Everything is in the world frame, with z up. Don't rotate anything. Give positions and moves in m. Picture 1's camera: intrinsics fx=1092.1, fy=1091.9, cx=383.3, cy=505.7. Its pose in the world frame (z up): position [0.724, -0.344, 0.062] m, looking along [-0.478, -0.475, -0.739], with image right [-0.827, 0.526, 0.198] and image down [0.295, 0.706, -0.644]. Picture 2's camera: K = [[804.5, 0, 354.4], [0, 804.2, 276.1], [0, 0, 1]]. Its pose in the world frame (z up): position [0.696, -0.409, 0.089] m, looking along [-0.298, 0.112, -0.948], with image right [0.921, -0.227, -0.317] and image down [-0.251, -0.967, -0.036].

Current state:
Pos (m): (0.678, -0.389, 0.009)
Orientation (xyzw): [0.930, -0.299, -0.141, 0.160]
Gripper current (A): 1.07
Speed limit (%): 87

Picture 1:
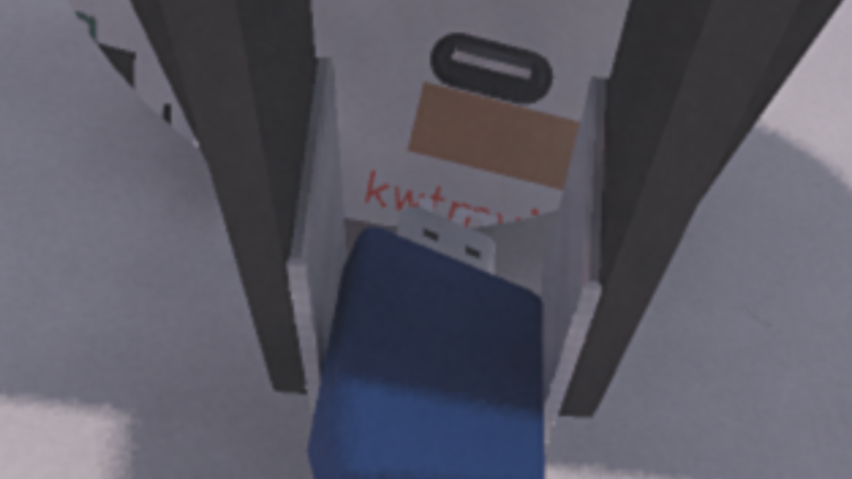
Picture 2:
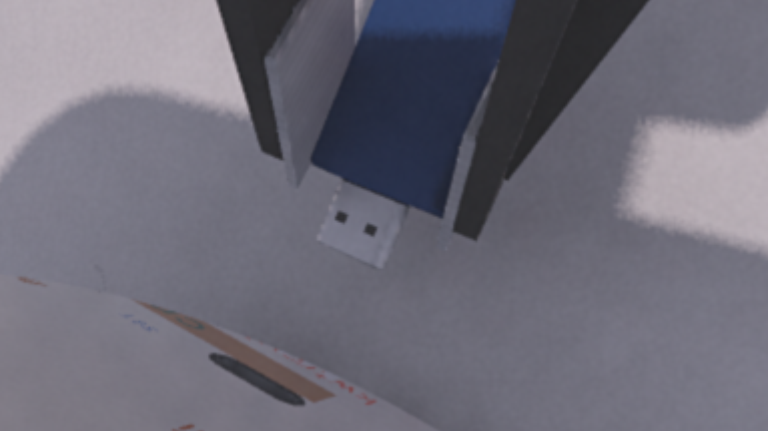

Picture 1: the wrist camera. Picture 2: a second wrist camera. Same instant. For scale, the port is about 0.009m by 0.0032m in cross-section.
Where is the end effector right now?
(0.678, -0.389, 0.009)
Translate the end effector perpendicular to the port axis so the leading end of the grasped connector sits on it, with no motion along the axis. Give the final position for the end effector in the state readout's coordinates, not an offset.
(0.677, -0.389, 0.016)
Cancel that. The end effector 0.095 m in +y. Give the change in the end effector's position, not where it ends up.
(0.000, 0.095, 0.000)
